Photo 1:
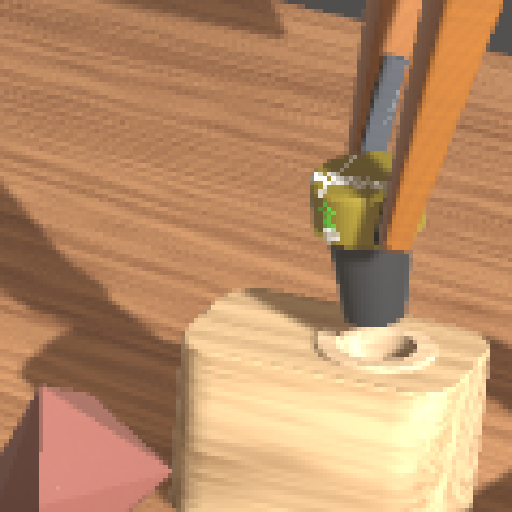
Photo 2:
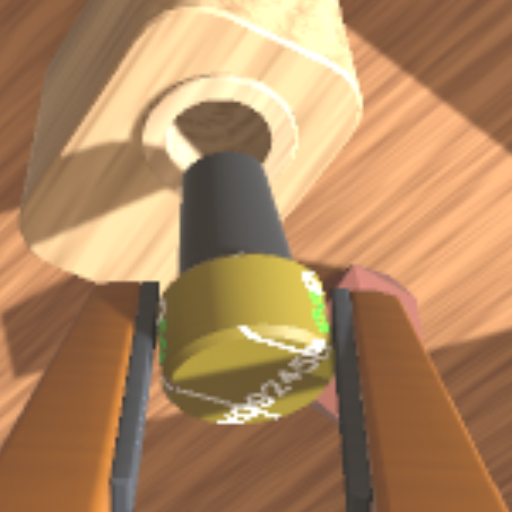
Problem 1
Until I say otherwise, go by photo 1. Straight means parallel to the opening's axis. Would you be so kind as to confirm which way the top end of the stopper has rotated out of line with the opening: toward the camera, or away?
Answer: Toward
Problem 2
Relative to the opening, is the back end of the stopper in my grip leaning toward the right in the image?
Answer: No
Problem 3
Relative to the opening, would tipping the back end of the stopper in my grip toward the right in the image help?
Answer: Yes
